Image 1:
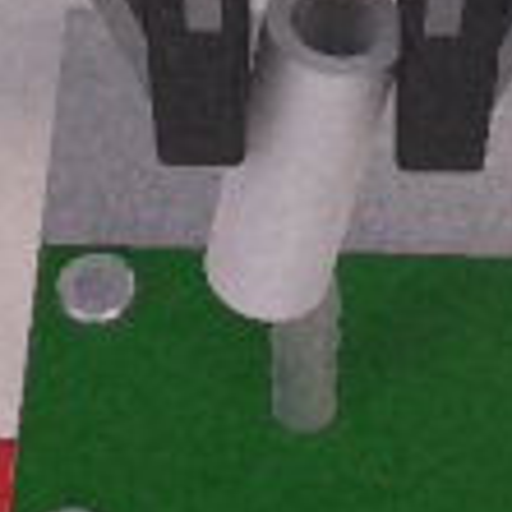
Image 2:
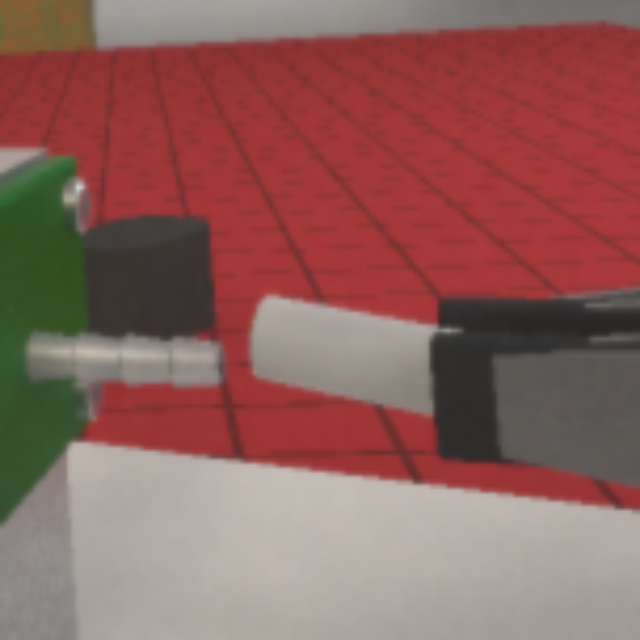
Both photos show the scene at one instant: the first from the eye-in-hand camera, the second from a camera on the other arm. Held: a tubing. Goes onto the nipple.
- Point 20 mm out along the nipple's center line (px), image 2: [408, 371]
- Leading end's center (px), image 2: [262, 336]
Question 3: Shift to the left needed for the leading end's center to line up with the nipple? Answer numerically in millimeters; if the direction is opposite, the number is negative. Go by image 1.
-3
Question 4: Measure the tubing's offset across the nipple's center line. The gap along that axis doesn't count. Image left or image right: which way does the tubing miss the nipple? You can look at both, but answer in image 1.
Image left
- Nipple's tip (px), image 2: [221, 363]
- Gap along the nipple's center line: 4 mm
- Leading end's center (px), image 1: [266, 270]
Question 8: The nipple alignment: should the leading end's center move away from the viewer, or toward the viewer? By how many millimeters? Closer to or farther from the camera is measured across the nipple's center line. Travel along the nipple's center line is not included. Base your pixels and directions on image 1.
2 mm away
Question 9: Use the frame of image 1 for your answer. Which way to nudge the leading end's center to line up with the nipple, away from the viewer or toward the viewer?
Away
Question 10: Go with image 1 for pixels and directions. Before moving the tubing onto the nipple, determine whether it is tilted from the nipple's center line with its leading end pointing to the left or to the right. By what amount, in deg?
10° left
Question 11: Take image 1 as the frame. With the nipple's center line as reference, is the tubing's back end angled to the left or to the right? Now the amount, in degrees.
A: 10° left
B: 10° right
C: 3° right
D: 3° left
B
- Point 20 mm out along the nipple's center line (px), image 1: [307, 120]
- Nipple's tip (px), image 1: [305, 271]
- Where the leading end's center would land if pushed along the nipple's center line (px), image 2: [224, 335]
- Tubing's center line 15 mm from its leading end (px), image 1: [303, 138]
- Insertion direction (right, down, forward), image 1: [0.02, 0.59, 0.81]
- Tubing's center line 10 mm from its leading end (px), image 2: [351, 354]
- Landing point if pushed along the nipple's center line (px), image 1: [267, 299]
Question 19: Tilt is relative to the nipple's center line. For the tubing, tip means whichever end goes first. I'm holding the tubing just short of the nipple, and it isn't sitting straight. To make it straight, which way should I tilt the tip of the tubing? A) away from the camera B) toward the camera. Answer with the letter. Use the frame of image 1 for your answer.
A
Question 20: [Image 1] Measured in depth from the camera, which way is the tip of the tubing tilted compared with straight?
Toward the camera
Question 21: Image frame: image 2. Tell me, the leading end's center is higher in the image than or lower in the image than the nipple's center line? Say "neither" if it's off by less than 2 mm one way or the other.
Higher
